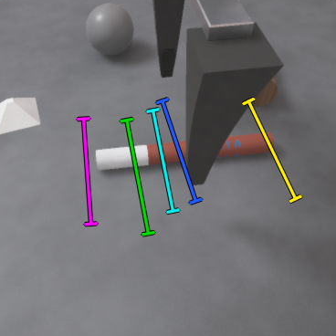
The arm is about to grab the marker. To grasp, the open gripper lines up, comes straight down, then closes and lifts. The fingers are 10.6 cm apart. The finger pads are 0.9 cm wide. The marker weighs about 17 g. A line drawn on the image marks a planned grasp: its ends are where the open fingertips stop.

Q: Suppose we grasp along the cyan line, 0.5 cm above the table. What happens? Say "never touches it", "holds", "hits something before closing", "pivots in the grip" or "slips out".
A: holds
